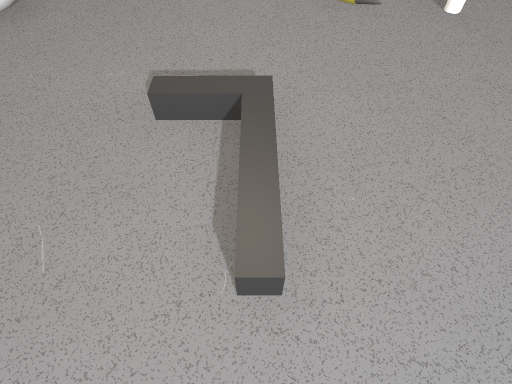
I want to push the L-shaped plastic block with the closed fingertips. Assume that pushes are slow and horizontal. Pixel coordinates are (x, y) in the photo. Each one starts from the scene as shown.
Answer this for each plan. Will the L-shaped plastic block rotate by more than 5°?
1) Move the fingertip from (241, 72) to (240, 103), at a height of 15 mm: No.
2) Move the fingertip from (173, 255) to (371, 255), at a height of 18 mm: Yes.
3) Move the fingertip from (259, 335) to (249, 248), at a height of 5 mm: No.
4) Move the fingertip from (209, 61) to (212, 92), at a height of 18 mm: No.
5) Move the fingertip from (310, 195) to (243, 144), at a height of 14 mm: Yes.
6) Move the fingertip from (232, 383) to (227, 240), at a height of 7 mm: No.
